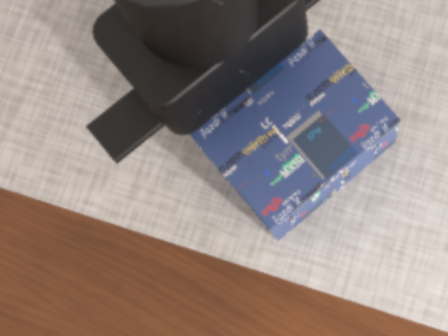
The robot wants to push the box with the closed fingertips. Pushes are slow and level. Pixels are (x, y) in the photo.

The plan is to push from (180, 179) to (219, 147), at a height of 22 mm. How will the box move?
It slides, and turns clockwise by about 10° (seen from above).
